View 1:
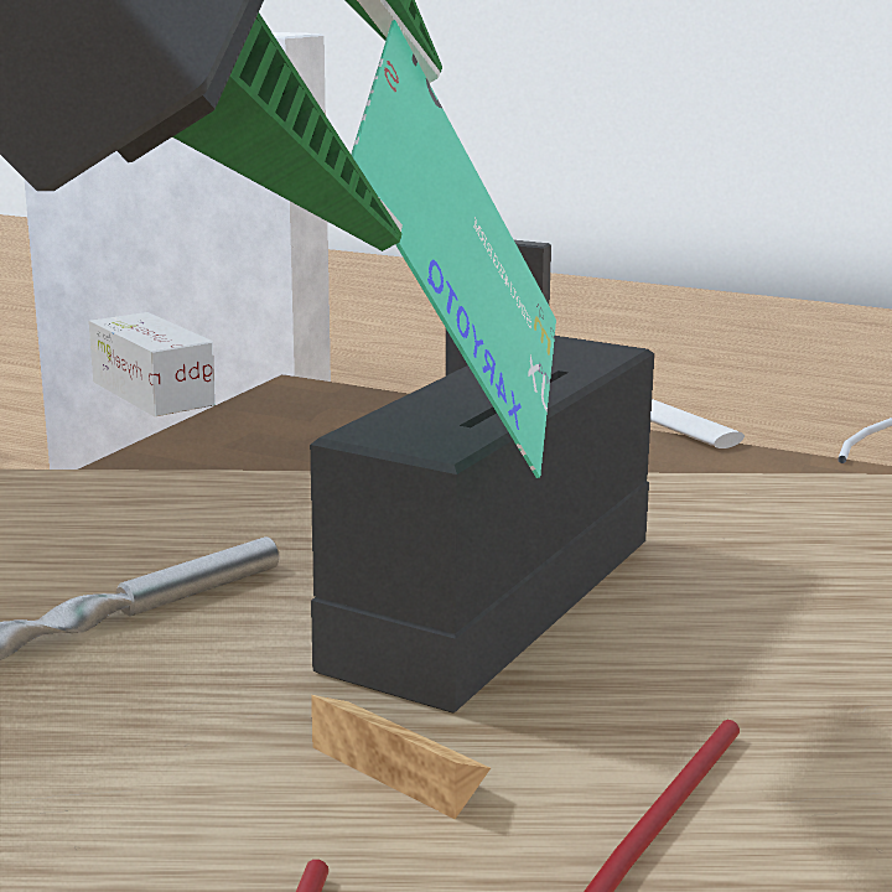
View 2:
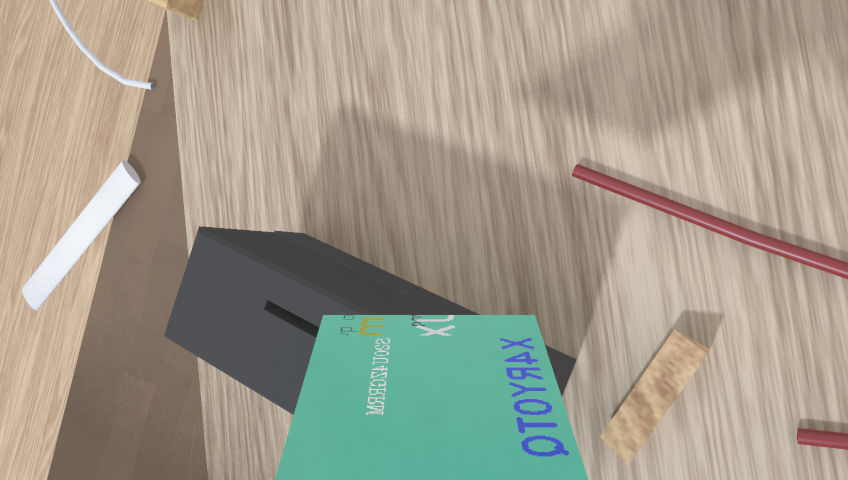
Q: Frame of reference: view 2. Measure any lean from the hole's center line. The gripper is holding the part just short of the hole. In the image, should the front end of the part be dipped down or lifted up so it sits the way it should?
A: down
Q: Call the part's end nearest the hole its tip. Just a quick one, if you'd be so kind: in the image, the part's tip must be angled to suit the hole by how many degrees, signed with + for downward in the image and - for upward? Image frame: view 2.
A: +27°
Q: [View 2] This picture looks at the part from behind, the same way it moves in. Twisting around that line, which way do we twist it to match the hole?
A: Clockwise.
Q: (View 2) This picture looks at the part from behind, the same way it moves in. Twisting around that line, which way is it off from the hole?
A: Counterclockwise.
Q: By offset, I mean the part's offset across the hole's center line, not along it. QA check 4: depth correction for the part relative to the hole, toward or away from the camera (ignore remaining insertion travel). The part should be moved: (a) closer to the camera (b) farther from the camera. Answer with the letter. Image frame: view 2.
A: b
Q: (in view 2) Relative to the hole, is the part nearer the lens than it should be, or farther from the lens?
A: Nearer
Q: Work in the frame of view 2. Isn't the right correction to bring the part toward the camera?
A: No
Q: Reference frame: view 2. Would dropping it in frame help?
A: Yes
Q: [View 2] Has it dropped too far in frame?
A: No
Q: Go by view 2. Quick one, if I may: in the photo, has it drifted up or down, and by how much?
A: Up, 3 mm
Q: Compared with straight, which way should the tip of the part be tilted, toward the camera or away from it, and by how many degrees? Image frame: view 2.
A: Toward the camera, 21°
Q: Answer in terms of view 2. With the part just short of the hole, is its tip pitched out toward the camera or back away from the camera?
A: Back away from the camera
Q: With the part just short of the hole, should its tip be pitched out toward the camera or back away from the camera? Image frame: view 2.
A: Out toward the camera
